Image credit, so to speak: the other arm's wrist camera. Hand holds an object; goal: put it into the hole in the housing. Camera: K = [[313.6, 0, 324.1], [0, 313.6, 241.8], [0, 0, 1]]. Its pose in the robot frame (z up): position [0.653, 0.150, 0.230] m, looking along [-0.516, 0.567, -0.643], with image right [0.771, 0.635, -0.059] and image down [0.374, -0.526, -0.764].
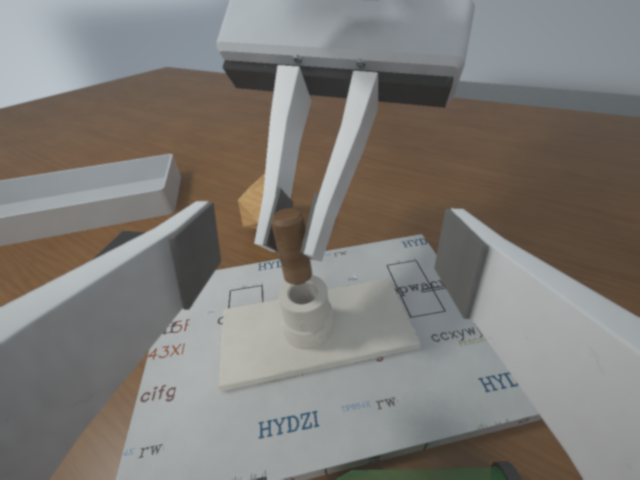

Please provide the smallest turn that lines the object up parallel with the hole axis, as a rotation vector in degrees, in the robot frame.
[3, 5, 0]

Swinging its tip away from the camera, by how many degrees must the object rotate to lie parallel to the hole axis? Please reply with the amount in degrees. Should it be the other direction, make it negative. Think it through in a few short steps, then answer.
If it were straight, the object would be seen about 44° from end-on
It's seen about 50° from end-on
Its top leans 50 - 44 = 6° farther from the camera, so its tip points closer to the camera
Answer: +6

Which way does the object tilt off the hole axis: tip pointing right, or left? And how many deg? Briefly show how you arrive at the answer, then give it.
Tip at [298, 277]
30 mm back along its center line: [289, 231]
If it were straight, that would be at [291, 234]
The difference has a component of 1.5 px left
At about 2.03 px/mm, that's 1.5 / 2.03 = 0.7 mm
Its top leans asin(0.7 / 30) = 1° that way, so its tip points right
Answer: Right, 1 deg

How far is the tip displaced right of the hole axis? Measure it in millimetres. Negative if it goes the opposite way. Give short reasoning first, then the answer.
Tip at [298, 277], hole at [302, 292]
Gap along the axis ≈ 11.9 mm
Pushed straight in, it lands at [300, 291]
Its miss has a component of 1.9 px left
Scale that way ≈ 1.75 px/mm
Offset = 1.9 / 1.75 = 1.1 mm
Answer: -1.1

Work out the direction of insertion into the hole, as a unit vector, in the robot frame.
[0.00, 0.00, -1.00]

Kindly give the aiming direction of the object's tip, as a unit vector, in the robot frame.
[0.09, -0.05, -0.99]
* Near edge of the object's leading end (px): [299, 284]
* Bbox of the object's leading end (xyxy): [287, 269, 309, 284]
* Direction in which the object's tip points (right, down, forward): [0.10, 0.82, 0.57]
